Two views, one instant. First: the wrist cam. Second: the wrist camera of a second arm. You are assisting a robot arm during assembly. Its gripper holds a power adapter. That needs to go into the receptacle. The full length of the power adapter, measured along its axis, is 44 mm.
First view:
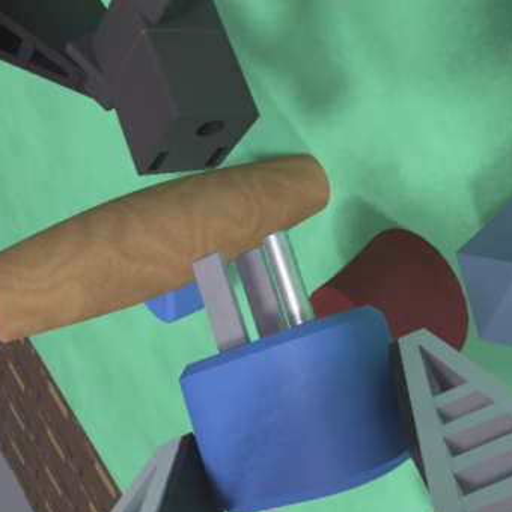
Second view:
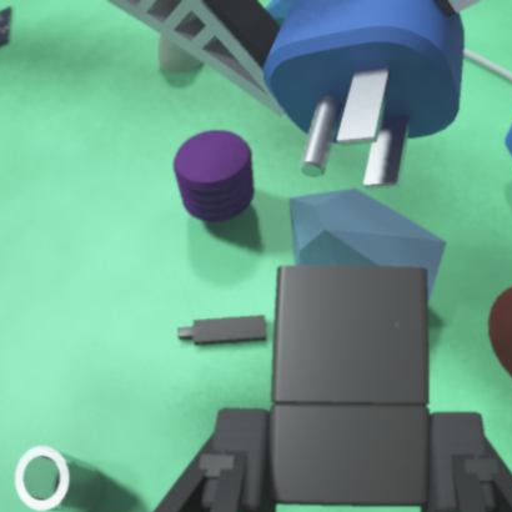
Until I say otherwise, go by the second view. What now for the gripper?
Tilt the power adapter's back end 9° left and 2° toward the camera, pivoting on its leading end. Turn it 22° counterclockwise, as seen from its back end. Move the power adapter 2.0 mm right and 1.4 mm toward the camera. Then push it straight in.
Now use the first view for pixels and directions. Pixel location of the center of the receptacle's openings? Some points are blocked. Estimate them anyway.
(198, 145)
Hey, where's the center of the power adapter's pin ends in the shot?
(248, 244)
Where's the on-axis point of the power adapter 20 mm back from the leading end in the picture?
(282, 349)
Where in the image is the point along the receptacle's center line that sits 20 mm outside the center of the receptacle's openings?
(233, 238)
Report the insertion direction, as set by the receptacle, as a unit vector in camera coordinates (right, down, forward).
[-0.36, -0.89, 0.29]
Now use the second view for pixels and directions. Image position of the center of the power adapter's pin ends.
(341, 168)
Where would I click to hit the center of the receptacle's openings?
(351, 287)
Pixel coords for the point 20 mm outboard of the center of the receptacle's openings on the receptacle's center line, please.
(353, 176)
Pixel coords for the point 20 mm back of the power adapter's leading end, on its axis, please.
(361, 89)
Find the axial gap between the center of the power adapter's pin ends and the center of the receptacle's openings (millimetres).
22.4
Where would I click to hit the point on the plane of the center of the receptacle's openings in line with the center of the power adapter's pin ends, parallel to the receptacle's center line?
(338, 290)
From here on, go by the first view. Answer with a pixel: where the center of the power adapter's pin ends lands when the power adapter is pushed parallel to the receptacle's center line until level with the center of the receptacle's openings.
(208, 139)
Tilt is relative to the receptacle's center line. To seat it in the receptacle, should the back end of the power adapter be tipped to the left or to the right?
right
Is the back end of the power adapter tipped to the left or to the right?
left
